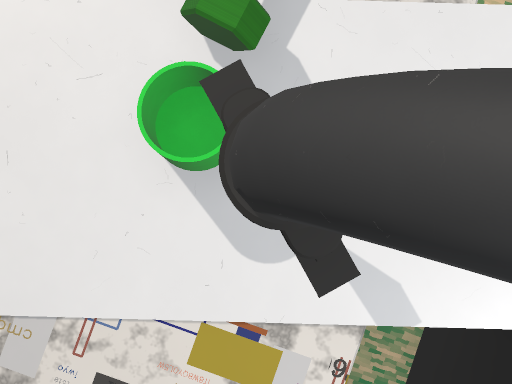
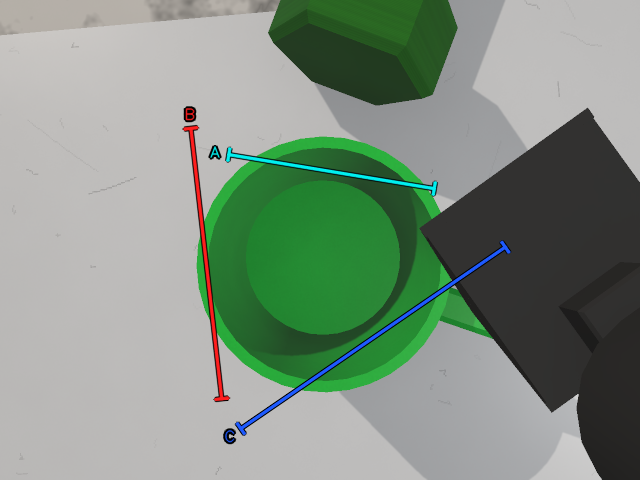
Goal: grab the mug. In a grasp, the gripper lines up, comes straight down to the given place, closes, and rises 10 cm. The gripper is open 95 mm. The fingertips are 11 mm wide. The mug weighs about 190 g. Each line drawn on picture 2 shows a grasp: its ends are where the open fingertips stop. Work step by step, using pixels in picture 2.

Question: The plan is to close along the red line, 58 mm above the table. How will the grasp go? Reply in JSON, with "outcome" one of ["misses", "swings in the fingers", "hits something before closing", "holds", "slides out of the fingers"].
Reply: Open fingertips: [190, 128] and [221, 398]
Way in: clear.
The fingers overlap it by 18 mm from their tips.
They meet a corner or a slope.
That's too steep for friction to hold.
Answer: {"outcome": "slides out of the fingers"}
